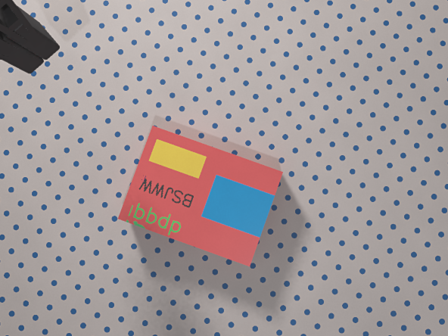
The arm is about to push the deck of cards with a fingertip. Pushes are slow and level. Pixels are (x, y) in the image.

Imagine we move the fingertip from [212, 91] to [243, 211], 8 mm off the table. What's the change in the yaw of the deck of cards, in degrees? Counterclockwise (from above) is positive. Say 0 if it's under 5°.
-37
